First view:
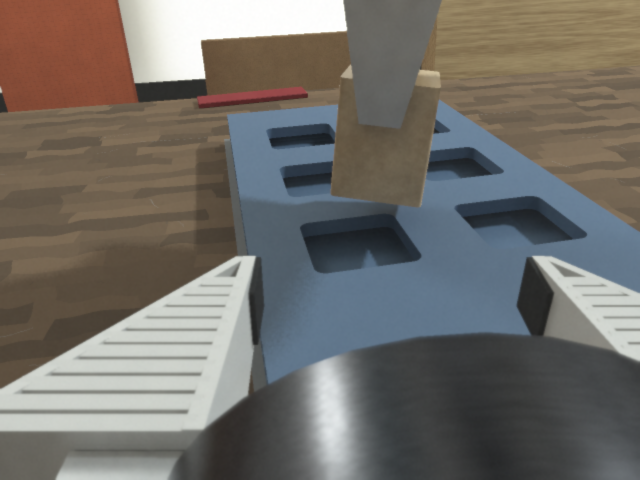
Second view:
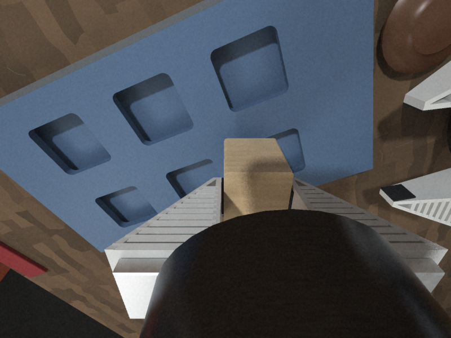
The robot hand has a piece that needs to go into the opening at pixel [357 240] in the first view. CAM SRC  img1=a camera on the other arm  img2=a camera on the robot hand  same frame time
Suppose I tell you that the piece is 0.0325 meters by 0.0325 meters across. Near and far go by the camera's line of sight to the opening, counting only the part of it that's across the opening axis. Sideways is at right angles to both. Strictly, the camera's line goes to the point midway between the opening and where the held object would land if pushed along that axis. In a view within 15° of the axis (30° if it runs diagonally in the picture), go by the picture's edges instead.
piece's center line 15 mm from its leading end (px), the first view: (383, 147)
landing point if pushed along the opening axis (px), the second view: (246, 152)
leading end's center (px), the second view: (249, 161)

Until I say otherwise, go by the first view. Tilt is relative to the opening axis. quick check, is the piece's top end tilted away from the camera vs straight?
yes

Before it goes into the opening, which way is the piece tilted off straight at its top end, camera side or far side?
Far side
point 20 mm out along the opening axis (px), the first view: (357, 189)

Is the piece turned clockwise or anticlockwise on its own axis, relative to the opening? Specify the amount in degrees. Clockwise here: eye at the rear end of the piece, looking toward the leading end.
21 deg clockwise

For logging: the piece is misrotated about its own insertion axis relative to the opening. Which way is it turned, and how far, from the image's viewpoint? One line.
clockwise 21 degrees
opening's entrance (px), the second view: (276, 157)

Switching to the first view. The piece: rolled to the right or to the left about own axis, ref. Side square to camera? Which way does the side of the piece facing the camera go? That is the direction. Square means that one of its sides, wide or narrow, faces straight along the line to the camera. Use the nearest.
left
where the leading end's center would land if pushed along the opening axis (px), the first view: (378, 214)
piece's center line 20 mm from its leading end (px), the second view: (252, 177)
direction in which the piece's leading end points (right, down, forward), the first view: [-0.08, 0.89, 0.44]
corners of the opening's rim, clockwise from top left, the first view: (298, 223), (391, 212), (425, 259), (315, 274)
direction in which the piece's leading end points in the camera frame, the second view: [0.00, -0.49, 0.87]

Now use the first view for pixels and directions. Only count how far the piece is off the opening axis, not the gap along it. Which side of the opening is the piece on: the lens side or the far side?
the far side

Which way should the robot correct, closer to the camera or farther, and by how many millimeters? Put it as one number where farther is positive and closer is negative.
-21.1 mm

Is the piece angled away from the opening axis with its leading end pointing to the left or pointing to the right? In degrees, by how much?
6 deg left

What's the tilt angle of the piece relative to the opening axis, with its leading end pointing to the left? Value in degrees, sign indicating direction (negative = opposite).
6
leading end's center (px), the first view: (378, 185)
